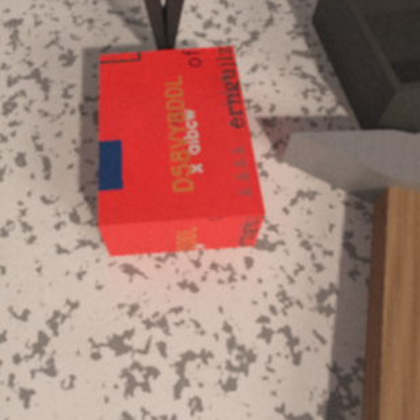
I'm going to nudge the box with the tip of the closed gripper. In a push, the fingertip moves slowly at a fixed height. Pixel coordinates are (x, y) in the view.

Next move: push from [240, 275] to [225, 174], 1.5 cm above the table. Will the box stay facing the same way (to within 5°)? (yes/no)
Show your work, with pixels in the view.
In the view, it goes mostly up.
The center of mass is at [173, 147]. Projected to the push's height, it's at [174, 151].
The push's line passes right of the center of mass.
Pushing up, right of the center of mass, turns it counterclockwise.
Answer: no
